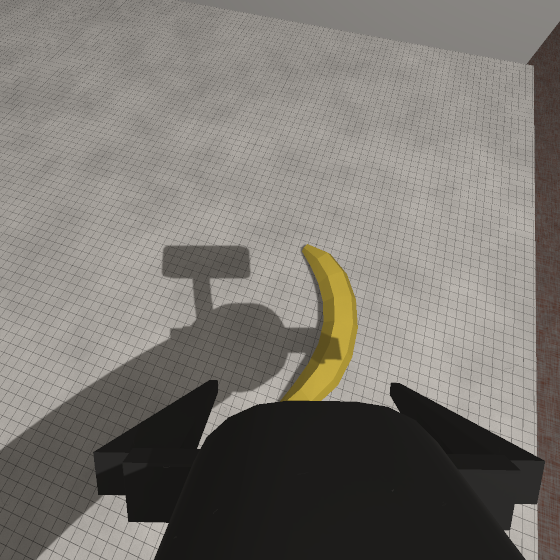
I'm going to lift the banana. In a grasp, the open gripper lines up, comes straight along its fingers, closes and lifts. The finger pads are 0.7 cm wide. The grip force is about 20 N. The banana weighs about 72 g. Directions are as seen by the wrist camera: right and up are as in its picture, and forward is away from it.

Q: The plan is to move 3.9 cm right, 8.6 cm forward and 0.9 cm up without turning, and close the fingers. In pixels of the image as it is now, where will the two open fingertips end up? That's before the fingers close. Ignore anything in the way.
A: (292, 330) and (393, 332)

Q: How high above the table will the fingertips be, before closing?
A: 3.1 cm

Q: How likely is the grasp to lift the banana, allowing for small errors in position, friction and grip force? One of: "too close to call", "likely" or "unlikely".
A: unlikely
